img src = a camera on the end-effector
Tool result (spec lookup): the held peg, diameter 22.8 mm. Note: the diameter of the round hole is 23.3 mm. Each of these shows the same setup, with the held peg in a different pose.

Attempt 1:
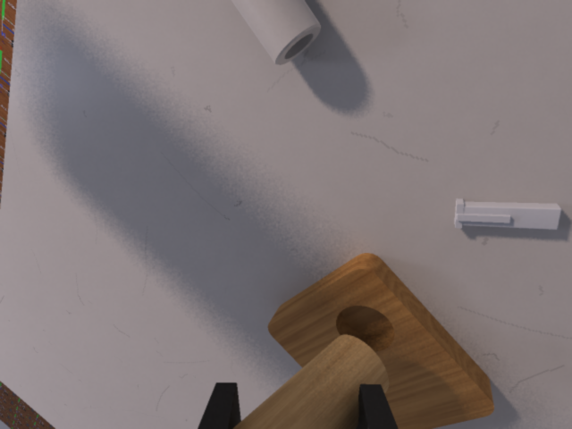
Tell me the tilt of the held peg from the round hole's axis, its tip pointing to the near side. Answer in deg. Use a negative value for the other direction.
+3
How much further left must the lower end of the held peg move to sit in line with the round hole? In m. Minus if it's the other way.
+0.0015
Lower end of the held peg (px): (359, 364)
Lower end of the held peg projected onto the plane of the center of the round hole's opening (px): (369, 325)

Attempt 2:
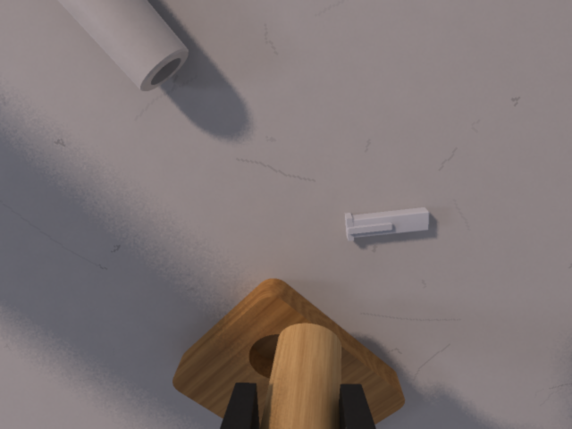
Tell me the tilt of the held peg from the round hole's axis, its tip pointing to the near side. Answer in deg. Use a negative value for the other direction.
+10
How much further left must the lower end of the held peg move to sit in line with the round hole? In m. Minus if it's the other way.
+0.0112
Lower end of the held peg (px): (309, 344)
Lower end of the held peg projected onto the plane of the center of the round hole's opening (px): (309, 335)

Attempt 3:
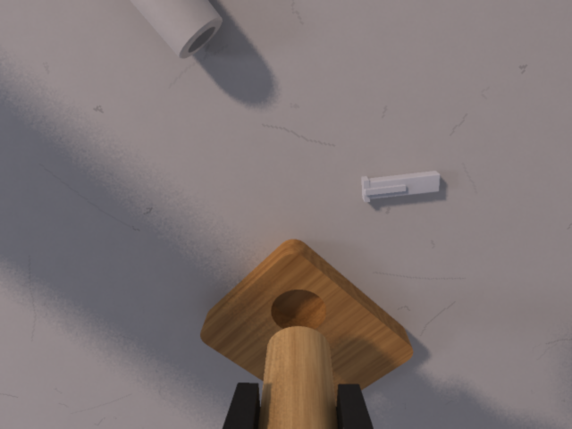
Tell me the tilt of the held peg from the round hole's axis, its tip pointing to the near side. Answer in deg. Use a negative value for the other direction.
0
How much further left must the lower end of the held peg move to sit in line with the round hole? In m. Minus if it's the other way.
0.0000
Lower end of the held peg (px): (298, 350)
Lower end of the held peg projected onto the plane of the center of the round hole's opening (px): (298, 311)

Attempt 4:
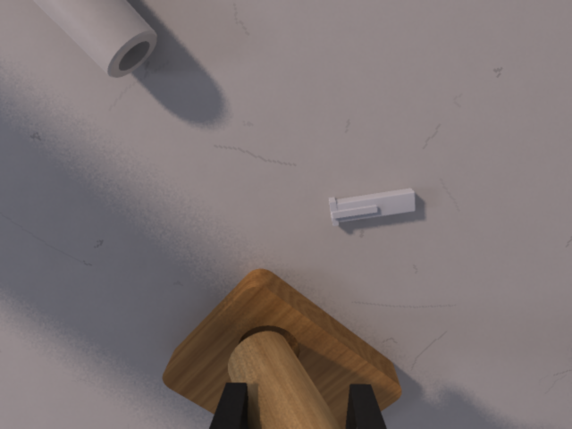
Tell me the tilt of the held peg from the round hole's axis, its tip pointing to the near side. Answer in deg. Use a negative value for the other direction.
-5
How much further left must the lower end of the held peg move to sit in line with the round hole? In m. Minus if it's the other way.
-0.0032
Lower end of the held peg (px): (259, 358)
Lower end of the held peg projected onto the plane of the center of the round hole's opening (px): (260, 347)

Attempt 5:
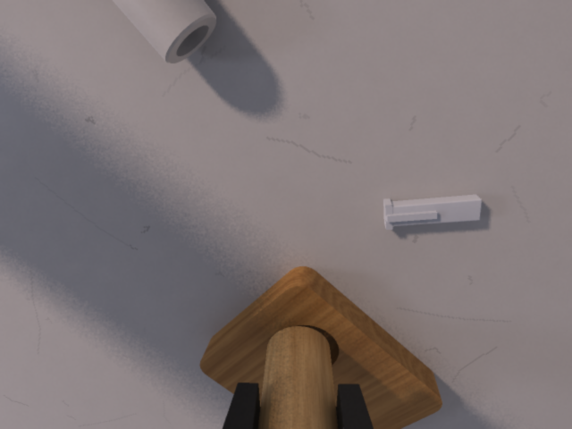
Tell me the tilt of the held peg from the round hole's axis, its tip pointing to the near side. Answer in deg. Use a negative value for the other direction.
-1
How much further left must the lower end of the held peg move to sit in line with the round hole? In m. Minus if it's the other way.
-0.0031
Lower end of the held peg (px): (298, 350)
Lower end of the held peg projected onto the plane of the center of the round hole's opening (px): (298, 347)

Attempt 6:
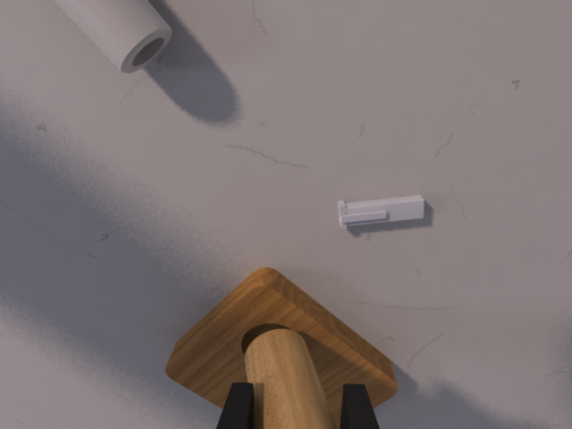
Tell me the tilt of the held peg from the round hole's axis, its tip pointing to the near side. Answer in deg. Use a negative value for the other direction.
-5
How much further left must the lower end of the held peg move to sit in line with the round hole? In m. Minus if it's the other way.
+0.0020
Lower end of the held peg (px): (276, 354)
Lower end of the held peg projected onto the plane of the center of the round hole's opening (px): (277, 342)

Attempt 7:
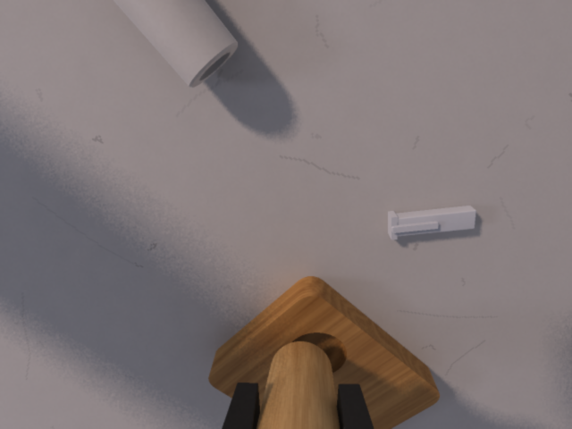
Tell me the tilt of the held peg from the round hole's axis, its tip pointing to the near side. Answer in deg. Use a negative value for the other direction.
-21
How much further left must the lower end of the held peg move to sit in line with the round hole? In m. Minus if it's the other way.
-0.0060
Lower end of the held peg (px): (301, 371)
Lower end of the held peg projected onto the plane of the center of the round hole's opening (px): (300, 357)
